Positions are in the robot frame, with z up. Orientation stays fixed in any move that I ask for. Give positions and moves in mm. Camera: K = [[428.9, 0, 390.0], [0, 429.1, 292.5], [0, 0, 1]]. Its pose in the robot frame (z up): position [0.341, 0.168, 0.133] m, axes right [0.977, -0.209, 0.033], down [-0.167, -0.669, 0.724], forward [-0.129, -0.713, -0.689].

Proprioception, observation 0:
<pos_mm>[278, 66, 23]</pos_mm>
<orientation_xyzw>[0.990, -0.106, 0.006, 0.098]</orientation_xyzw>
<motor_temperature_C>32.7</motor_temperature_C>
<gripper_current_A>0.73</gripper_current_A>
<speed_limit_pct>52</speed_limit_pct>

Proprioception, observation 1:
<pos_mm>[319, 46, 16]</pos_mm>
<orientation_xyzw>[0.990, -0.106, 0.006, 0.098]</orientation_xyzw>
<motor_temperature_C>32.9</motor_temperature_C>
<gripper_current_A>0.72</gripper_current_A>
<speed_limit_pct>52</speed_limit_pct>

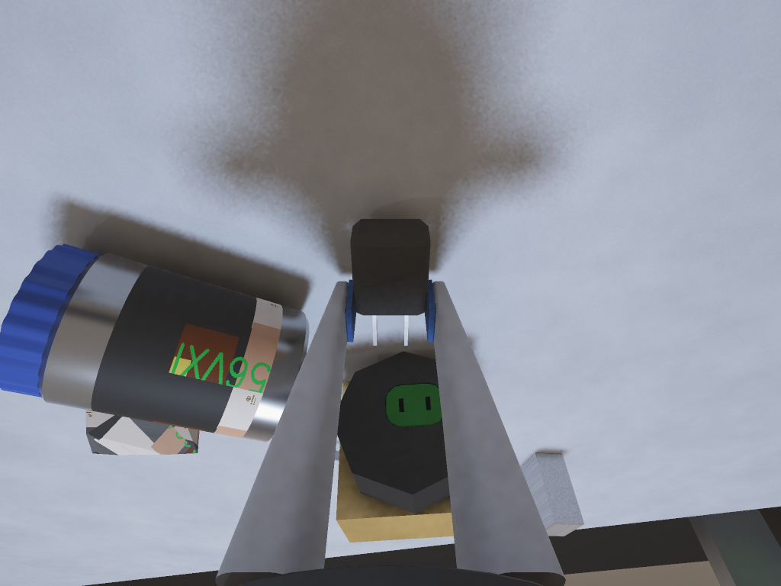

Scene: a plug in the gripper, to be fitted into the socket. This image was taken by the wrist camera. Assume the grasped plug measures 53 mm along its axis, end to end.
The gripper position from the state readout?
[319, 46, 16]

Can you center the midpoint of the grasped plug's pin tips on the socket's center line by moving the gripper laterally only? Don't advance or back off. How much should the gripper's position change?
[8, -1, 8]

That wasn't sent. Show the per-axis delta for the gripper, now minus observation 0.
[41, -20, -7]

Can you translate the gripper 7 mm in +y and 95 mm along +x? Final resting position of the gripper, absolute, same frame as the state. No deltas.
[414, 53, 16]
